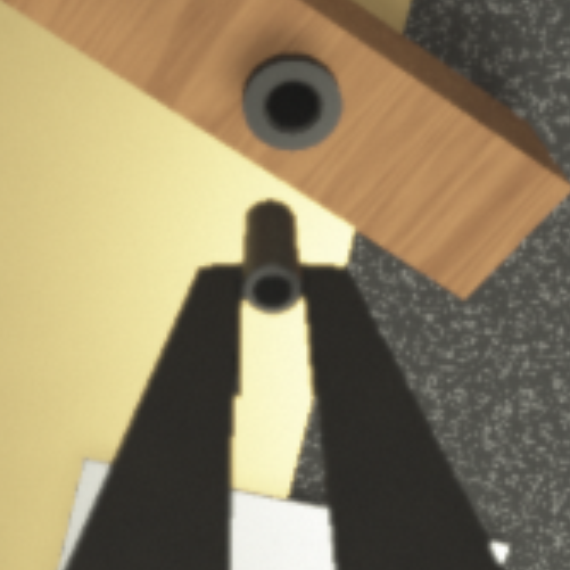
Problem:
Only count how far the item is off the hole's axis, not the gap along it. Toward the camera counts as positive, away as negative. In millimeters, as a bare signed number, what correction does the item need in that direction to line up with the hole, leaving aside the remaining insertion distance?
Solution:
9.4
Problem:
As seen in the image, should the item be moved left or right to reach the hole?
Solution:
Right
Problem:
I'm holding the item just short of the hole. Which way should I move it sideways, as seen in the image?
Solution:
Right.
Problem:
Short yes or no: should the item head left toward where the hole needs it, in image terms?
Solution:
No
